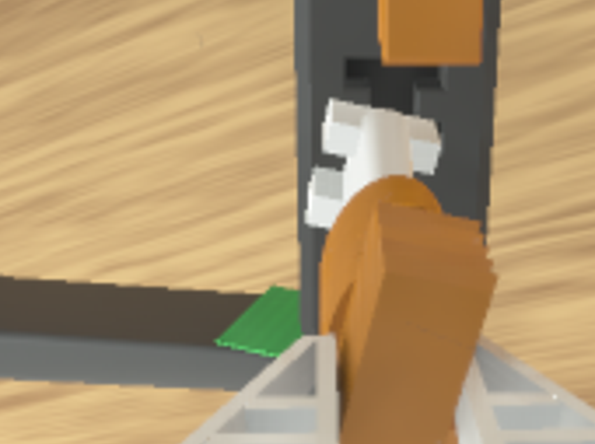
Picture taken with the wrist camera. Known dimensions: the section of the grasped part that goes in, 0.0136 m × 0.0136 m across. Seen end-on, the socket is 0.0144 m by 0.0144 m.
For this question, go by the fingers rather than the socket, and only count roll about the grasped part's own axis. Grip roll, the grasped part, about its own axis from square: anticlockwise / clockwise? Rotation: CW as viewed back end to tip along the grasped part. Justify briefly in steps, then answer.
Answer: Across its tip, its midline runs from (321, 147) to (417, 167)
Square in the fingers, that would run from (319, 157) to (419, 156)
So it's rolled about 13° clockwise
Answer: Clockwise

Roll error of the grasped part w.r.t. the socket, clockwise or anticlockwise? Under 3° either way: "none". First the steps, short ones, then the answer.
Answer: Across its tip, its midline runs from (321, 147) to (417, 167)
Matched to the socket, that would run from (319, 157) to (419, 156)
So it's rolled about 13° clockwise
Answer: Clockwise

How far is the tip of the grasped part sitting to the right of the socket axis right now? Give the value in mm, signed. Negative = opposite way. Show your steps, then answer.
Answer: Tip at (369, 157), socket at (394, 106)
Gap along the axis ≈ 19.5 mm
Pushed straight in, it lands at (363, 111)
Its miss has a component of 30.6 px to the left
Scale that way ≈ 6.84 px/mm
Offset = 30.6 / 6.84 = 4.5 mm
Answer: -4.5

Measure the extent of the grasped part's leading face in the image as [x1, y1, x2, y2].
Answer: [312, 101, 427, 210]

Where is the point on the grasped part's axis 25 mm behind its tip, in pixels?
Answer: (379, 237)

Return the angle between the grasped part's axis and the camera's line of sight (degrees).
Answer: 20°

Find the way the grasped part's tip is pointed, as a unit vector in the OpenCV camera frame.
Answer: [-0.03, -0.41, 0.91]

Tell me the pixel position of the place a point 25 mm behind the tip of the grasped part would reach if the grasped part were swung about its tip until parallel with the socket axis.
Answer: (379, 237)

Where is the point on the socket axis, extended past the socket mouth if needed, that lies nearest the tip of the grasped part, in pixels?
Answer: (403, 151)

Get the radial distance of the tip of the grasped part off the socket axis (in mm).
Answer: 4.5 mm

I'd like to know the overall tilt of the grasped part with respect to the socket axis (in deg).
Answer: 0°
